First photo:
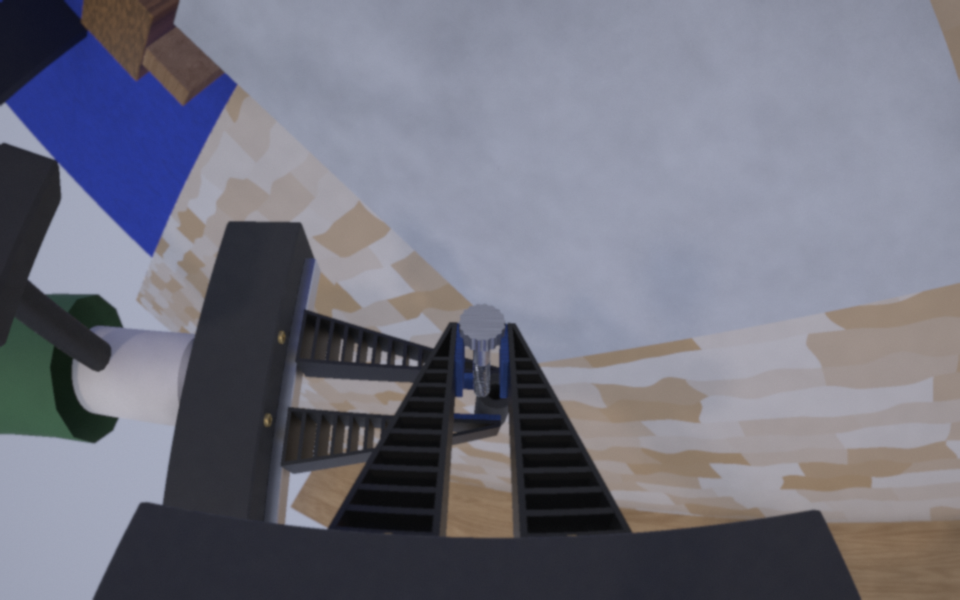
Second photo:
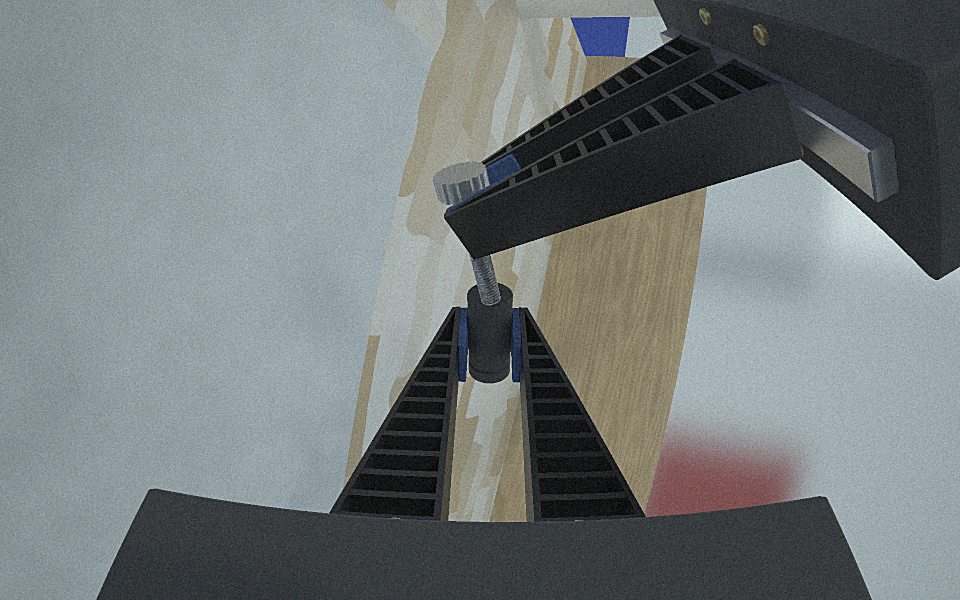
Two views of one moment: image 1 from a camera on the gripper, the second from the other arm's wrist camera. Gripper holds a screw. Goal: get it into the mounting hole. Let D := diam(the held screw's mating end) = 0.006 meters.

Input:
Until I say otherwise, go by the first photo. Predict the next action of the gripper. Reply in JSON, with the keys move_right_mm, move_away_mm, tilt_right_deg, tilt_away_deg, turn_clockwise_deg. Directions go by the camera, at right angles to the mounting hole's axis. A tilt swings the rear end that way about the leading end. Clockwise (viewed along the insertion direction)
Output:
{"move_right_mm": 5.3, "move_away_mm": 1.3, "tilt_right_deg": 4, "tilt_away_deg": -11, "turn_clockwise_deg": 0}
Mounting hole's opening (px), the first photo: (495, 391)
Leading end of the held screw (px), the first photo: (481, 390)
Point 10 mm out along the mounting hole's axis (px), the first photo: (497, 382)
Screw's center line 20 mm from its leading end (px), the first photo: (481, 361)
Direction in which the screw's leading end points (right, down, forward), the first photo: [0.00, 0.64, 0.76]
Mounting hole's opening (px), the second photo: (490, 293)
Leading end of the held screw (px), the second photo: (491, 299)
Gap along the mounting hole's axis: 1.2 mm
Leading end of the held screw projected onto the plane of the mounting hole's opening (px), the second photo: (491, 303)
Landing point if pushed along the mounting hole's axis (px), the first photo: (481, 391)

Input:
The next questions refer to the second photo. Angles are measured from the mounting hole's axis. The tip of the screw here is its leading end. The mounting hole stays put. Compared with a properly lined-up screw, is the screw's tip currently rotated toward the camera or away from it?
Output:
The tip is rotated 3° away from the camera.

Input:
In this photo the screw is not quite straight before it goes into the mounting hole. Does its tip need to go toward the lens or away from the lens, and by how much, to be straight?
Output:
Toward the lens, 3°

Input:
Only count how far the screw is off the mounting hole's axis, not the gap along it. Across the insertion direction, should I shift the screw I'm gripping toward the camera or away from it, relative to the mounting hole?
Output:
I should shift it away from the camera.

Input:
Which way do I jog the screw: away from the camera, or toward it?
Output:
away
